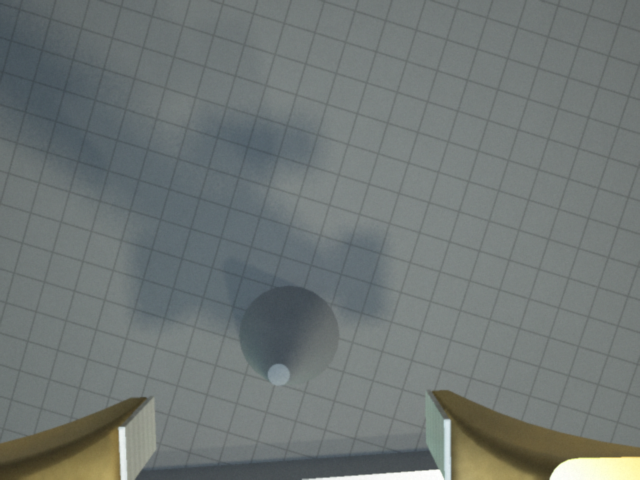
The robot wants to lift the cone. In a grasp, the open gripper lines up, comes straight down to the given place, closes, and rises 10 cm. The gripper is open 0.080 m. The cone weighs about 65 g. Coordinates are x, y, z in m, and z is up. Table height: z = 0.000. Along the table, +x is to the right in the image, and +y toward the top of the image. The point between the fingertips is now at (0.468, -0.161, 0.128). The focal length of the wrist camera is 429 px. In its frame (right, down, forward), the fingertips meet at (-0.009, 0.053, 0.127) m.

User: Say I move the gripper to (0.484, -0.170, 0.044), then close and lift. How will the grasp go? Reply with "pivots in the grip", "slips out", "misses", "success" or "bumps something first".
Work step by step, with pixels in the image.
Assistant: Open fingertips: (253, 361) and (416, 357)
Their height above the table: 0.044 m
Way in: clear.
The fingers overlap it by 0.021 m from their tips.
Width at the pads: 0.024 m
Once gripped, the pads press on it about 20° from head-on.
Weight: about 65 g
Center of mass: (286, 344), 0.001 m horizontally from the middle of where it's gripped
The pads can hold that.
Answer: success

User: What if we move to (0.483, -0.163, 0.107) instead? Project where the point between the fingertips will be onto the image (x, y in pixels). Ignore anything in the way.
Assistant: (339, 397)

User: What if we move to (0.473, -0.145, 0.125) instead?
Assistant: (309, 364)
